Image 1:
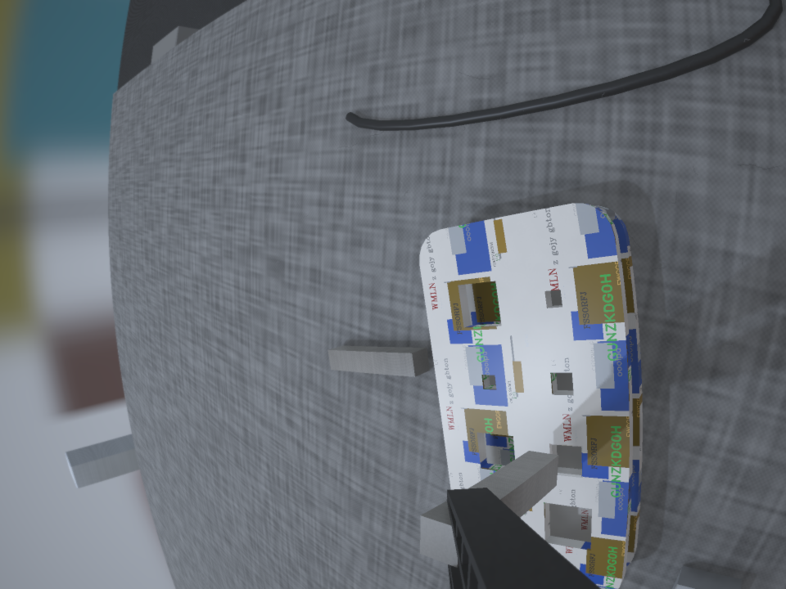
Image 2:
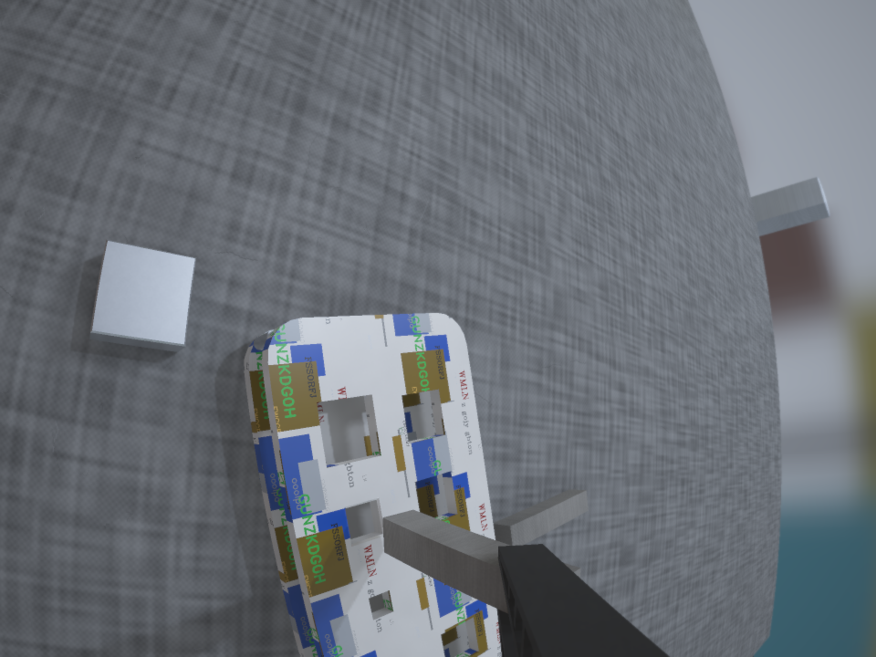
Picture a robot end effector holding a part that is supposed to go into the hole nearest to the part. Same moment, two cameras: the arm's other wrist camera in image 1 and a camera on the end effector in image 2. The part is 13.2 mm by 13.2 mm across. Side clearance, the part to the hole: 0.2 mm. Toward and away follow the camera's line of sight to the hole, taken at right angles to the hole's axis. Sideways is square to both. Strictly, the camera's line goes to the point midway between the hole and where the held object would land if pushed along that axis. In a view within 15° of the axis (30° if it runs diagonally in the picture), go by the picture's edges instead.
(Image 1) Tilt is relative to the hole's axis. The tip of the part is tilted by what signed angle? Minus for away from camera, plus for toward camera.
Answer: -7°

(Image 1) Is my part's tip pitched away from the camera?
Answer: Yes.

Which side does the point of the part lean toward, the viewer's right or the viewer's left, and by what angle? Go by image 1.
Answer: The viewer's right, 5°

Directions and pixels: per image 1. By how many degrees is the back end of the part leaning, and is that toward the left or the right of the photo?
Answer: 5°, toward the left.

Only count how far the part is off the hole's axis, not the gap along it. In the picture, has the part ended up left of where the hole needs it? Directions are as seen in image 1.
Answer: Yes

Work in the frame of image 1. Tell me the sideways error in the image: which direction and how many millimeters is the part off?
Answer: Left, 5.6 mm

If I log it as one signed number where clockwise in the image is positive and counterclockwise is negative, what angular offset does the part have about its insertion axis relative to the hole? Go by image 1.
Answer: 3°

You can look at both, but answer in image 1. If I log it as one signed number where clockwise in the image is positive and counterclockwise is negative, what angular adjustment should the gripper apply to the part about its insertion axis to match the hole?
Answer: -3°

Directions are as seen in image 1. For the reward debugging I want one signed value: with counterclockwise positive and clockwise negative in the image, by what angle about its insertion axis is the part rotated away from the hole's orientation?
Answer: -3°
